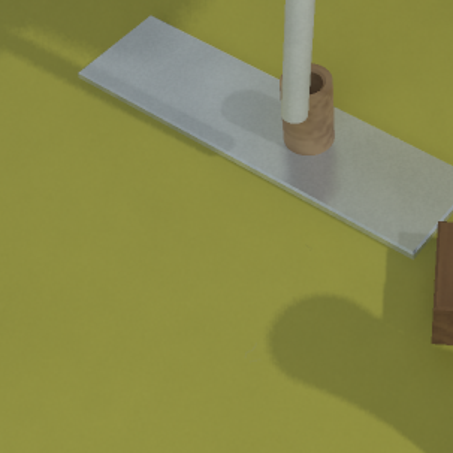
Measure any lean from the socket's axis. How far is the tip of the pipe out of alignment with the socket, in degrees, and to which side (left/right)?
5 degrees, left
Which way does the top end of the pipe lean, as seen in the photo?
Right
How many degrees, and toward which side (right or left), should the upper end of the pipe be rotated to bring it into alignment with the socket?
5° to the left
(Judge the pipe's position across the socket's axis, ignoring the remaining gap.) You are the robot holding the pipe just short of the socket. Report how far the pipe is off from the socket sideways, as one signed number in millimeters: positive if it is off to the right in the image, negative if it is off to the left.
-3.2 mm
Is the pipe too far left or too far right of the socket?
left
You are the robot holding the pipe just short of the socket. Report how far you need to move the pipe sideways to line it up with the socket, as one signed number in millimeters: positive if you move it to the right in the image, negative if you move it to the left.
+3.2 mm
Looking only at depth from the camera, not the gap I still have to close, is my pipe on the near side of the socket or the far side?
It's on the near side.
